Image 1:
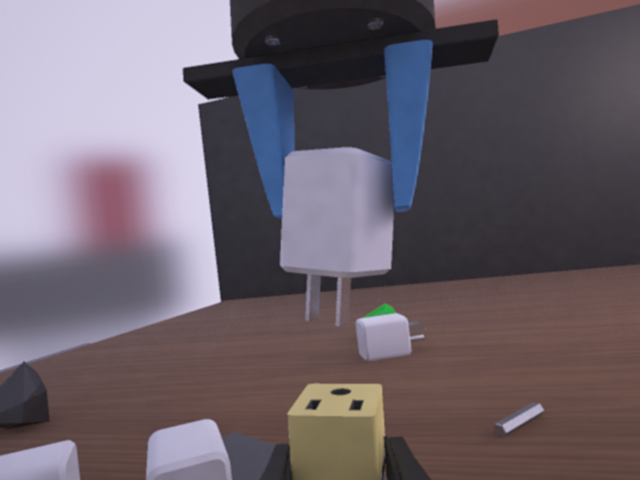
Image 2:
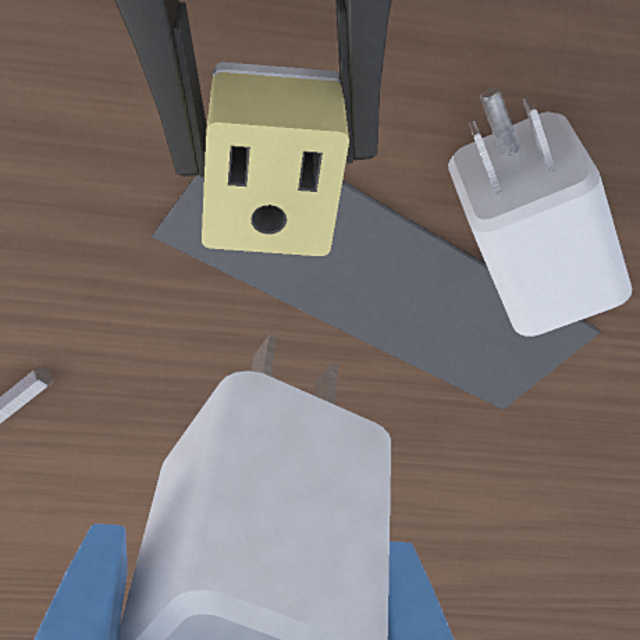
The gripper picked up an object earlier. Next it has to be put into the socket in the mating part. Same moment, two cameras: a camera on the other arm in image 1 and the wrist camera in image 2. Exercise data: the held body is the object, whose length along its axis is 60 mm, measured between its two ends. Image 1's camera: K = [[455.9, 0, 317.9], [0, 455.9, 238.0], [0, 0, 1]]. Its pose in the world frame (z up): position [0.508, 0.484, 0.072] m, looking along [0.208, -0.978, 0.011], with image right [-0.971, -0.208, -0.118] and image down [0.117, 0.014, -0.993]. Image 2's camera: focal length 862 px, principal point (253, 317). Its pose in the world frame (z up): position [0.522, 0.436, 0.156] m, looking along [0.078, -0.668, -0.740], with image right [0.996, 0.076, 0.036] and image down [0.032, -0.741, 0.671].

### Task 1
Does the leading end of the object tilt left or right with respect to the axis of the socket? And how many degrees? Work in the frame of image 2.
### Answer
right, 6.4°

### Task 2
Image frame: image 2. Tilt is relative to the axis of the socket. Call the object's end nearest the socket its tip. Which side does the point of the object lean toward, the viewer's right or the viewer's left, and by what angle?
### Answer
The viewer's right, 6.4°

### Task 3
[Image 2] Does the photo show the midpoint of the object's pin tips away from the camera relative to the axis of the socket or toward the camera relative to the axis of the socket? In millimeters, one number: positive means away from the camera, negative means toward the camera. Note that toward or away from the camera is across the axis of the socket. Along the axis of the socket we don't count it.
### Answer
28.3

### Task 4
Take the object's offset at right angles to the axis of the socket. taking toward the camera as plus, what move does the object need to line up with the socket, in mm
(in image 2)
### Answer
+28.3 mm

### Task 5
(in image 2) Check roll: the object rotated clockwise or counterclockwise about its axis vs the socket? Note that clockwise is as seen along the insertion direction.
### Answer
clockwise

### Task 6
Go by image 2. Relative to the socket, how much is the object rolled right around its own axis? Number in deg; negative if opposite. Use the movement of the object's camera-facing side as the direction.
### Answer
21.8

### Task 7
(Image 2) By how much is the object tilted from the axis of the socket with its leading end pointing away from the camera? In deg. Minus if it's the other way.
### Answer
-0.1

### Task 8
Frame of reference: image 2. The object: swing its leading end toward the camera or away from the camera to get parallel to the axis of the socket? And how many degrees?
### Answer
away, 0.1°
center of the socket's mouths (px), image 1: (337, 398)
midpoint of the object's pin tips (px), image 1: (334, 320)
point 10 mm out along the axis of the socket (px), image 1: (335, 365)
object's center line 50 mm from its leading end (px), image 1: (341, 183)
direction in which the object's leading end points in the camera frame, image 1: [-0.05, 1.00, 0.01]
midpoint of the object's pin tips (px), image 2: (283, 374)
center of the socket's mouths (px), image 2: (271, 193)
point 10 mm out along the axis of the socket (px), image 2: (271, 226)
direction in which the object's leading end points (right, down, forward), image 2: [0.13, -0.67, 0.73]
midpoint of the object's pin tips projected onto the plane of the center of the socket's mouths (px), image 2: (282, 310)
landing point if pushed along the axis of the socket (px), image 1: (337, 370)
